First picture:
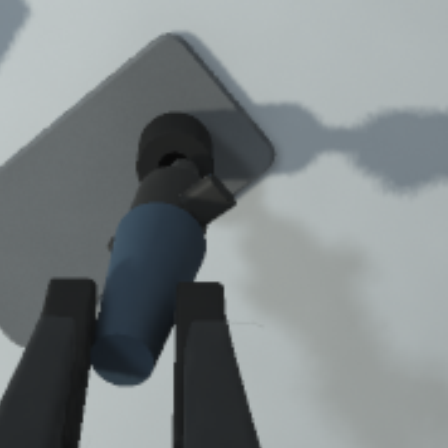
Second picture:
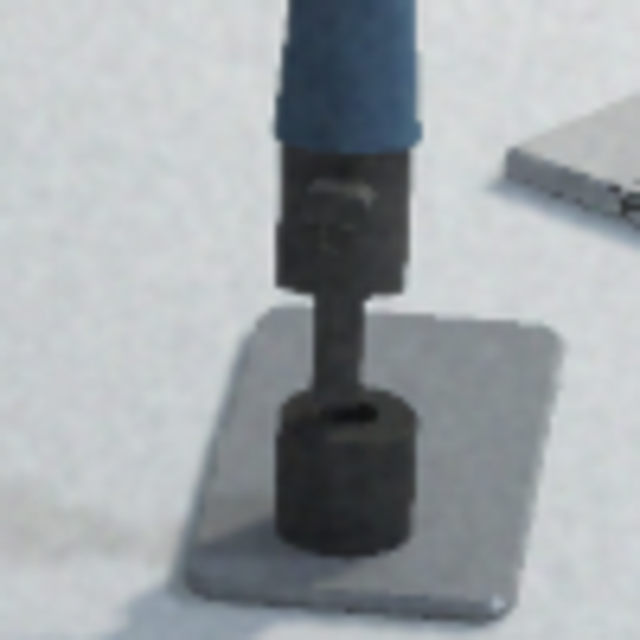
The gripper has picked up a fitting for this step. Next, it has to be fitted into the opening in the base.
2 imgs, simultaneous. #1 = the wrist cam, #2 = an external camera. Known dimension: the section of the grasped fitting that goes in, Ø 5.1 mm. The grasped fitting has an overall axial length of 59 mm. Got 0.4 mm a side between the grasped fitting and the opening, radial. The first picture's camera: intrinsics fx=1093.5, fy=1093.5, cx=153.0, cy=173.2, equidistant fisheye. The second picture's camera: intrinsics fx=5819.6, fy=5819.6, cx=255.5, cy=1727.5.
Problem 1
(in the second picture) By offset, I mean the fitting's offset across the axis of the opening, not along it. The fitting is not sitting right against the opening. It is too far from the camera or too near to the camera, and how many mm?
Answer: Too near to the camera, by 1.2 mm.

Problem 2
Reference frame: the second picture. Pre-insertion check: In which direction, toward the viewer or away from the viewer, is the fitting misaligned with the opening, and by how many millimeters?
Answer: Toward the viewer, 1.2 mm

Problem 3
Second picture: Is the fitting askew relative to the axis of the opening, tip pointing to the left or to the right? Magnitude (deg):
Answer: 0.1 deg left

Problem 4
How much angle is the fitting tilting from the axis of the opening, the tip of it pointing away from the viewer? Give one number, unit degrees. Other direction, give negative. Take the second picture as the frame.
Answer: -11.8

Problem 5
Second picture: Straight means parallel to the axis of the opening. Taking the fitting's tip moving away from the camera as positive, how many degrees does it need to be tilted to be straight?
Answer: 11.8°

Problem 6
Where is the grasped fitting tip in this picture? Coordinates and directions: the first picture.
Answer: (184, 170)

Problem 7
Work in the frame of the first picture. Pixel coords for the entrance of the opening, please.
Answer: (174, 167)

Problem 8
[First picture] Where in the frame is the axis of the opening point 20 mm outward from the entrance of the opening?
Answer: (173, 205)

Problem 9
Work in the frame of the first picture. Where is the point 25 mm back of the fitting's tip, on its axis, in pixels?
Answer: (161, 239)

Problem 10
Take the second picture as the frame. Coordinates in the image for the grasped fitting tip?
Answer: (336, 401)

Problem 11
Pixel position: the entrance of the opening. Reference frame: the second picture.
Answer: (347, 412)

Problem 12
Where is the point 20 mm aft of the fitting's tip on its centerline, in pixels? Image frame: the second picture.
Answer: (344, 201)

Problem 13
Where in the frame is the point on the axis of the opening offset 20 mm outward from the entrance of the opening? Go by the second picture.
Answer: (355, 226)

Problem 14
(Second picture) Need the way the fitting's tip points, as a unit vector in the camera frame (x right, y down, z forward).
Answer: [-0.03, 0.90, 0.44]

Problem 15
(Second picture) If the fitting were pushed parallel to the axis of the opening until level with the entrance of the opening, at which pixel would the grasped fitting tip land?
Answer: (335, 417)

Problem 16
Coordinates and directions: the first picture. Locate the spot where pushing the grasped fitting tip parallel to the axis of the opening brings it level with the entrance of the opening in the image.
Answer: (184, 167)
